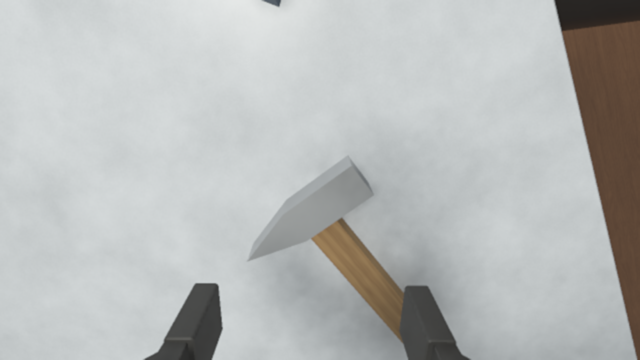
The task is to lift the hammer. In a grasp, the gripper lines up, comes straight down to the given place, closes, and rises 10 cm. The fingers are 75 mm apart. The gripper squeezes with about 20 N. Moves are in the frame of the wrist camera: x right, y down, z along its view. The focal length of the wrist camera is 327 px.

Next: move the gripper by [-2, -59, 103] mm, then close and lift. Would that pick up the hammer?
No
